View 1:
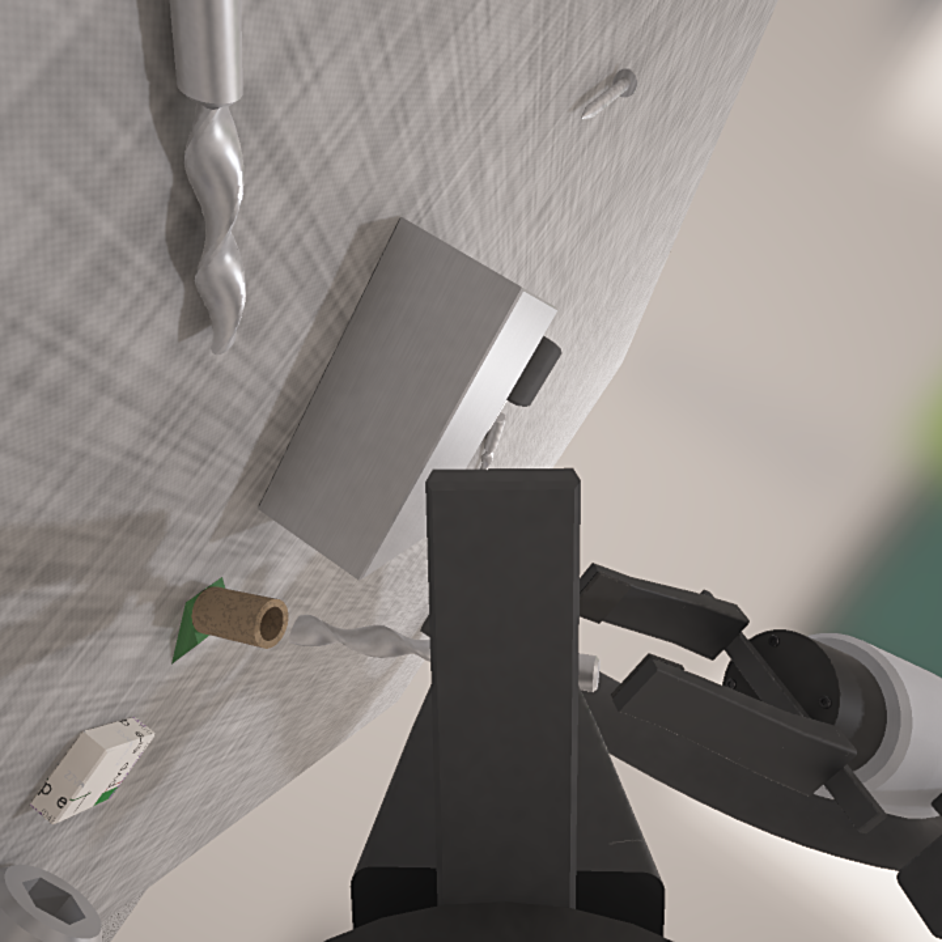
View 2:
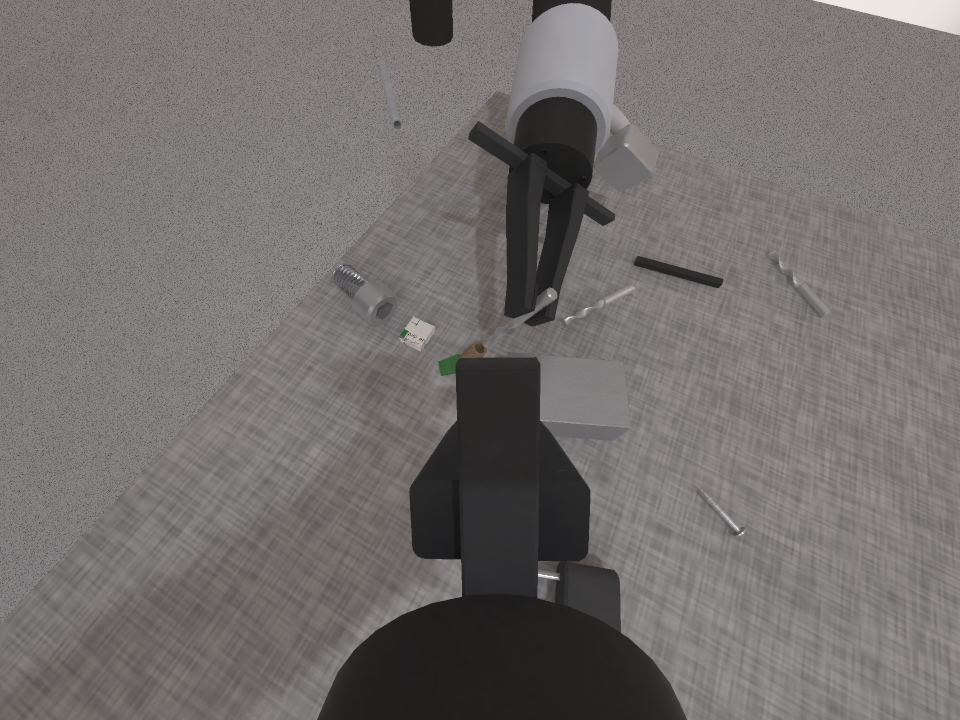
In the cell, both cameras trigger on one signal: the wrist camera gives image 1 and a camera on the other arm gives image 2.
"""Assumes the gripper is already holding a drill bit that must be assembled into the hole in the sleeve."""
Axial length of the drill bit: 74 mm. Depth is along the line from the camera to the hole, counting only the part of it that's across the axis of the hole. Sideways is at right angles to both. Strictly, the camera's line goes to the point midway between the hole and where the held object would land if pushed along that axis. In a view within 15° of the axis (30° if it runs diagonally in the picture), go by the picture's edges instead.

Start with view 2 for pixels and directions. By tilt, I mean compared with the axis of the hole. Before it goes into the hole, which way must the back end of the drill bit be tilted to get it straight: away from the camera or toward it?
The back end must be tilted 8° away from the camera.
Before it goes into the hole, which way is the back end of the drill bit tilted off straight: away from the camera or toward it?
The back end is tilted 8° toward the camera.
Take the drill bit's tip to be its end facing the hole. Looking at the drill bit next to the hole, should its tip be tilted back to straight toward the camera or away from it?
Its tip should be tilted back toward the camera.
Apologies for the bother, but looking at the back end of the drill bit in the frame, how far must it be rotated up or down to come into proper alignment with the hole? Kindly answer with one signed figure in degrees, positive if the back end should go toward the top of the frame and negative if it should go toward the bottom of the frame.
+5°
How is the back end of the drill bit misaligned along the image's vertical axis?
Tilted down
